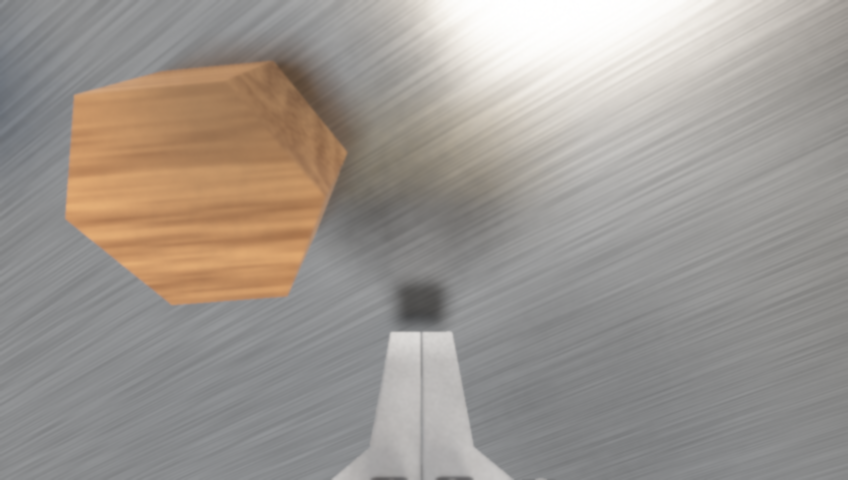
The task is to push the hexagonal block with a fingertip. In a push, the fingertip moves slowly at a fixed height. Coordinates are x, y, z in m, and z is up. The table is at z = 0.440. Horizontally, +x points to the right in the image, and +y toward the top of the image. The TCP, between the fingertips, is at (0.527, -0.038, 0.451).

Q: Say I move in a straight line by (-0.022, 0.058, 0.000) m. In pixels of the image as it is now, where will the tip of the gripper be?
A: (308, 140)

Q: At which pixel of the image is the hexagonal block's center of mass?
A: (223, 181)

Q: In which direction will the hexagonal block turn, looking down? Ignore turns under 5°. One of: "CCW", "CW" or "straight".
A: CCW

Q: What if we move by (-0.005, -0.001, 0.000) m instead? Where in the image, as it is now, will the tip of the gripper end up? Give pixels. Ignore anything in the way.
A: (400, 358)
